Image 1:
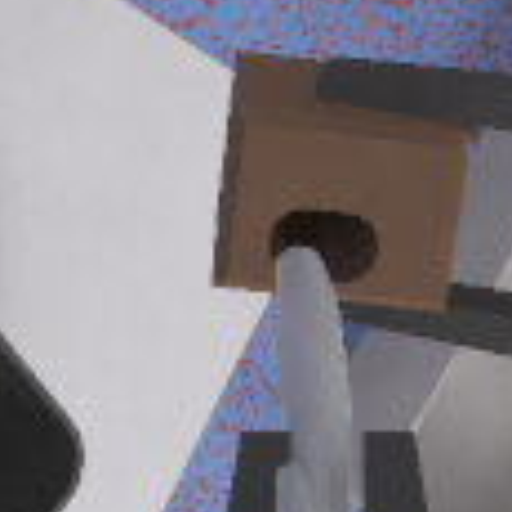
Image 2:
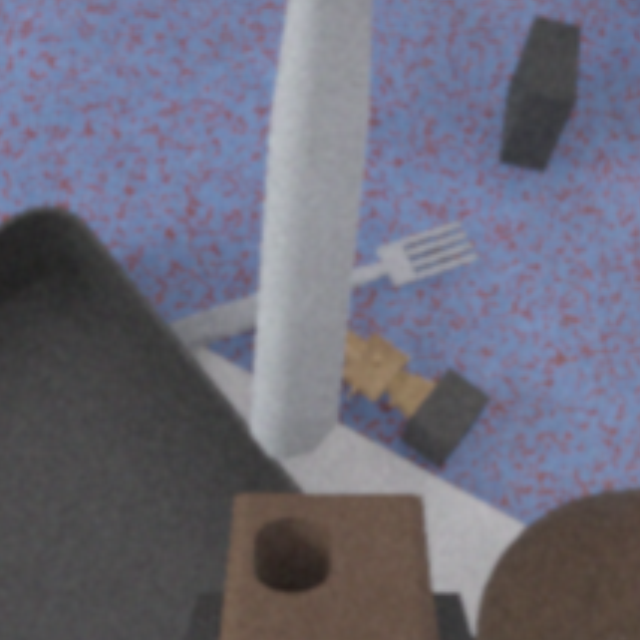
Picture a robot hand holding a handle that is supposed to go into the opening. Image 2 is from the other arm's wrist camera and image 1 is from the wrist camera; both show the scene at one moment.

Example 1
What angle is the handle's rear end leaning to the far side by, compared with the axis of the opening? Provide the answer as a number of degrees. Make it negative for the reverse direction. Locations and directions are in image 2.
1
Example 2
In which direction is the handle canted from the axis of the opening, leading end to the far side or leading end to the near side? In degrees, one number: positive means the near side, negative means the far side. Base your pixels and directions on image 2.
1
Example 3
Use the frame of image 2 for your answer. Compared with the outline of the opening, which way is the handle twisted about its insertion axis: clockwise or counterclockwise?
It's twisted clockwise.
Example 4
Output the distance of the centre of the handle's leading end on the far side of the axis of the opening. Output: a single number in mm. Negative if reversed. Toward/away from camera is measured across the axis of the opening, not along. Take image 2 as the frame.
3.3
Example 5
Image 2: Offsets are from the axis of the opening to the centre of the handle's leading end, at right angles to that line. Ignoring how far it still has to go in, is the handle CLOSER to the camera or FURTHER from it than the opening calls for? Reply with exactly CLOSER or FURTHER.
FURTHER
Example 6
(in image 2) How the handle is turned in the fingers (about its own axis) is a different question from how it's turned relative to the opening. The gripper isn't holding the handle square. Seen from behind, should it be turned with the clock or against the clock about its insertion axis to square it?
It should be turned with the clock.
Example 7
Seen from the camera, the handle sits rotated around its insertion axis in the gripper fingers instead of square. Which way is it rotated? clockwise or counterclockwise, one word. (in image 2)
counterclockwise
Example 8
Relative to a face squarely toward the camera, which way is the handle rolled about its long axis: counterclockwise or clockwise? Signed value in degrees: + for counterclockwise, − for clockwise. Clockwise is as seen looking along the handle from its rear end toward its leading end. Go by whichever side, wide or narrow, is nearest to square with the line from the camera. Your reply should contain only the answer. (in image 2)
31
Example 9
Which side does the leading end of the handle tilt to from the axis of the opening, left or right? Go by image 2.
Left
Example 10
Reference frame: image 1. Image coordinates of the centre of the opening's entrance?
(323, 245)
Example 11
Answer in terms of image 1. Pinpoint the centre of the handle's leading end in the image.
(306, 280)
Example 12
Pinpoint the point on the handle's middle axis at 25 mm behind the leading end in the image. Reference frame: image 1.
(309, 328)
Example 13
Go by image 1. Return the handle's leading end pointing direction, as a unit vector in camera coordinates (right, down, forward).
[-0.04, -0.12, 0.99]
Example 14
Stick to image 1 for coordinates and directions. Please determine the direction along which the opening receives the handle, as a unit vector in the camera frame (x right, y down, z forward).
[-0.05, -0.20, 0.98]
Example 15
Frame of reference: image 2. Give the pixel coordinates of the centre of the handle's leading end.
(292, 448)
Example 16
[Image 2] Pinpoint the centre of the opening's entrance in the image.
(292, 553)
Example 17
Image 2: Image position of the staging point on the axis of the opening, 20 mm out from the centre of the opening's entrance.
(289, 446)
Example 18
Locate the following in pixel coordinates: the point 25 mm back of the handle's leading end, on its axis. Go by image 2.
(305, 294)
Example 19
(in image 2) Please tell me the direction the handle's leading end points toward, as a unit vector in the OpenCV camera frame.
[-0.09, 0.87, 0.49]
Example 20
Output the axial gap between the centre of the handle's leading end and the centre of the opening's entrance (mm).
17.3 mm
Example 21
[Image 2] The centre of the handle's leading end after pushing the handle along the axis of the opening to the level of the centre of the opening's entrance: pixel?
(294, 539)
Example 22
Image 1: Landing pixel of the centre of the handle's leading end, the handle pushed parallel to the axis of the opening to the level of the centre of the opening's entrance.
(303, 242)
